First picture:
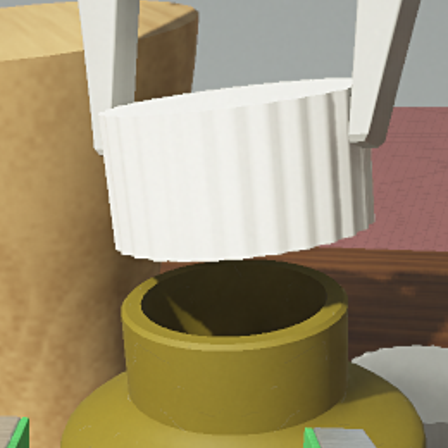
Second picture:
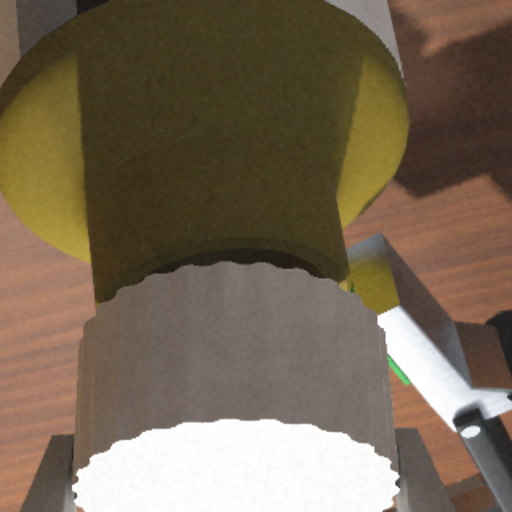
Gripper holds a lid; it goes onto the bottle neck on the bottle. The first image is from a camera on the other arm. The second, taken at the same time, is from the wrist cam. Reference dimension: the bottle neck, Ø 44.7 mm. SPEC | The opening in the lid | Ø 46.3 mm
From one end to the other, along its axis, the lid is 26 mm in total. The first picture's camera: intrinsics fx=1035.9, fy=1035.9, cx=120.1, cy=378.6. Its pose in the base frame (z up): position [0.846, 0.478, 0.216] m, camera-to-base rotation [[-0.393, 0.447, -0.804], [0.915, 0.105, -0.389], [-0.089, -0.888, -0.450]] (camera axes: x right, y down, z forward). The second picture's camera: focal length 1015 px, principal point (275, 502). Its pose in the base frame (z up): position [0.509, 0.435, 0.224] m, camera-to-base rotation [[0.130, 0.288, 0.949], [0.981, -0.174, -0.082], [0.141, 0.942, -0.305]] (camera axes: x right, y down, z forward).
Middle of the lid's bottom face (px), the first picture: (242, 230)
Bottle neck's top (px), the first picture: (232, 297)
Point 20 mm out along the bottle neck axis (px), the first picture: (228, 200)
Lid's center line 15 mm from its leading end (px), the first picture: (235, 153)
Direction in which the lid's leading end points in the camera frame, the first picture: [0.13, 0.94, 0.32]
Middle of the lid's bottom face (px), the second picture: (234, 355)
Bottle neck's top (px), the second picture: (225, 307)
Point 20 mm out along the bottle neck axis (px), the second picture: (240, 412)
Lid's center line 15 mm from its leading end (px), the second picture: (235, 436)
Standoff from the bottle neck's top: 12.2 mm
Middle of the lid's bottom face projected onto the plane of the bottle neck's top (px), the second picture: (224, 291)
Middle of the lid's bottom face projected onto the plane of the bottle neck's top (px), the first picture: (244, 287)
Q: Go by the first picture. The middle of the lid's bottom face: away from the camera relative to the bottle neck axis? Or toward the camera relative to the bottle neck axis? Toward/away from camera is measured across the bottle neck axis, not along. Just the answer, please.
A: Away
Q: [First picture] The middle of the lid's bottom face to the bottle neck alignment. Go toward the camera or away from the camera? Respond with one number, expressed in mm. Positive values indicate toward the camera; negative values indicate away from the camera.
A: 4.8
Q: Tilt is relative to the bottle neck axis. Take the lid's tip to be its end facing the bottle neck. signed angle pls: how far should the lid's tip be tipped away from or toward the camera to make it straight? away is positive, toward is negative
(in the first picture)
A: +8°
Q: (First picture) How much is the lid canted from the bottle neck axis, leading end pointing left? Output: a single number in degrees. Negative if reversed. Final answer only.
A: -3
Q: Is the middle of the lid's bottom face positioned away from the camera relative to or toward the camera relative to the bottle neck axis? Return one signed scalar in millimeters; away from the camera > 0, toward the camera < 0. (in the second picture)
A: -5.4
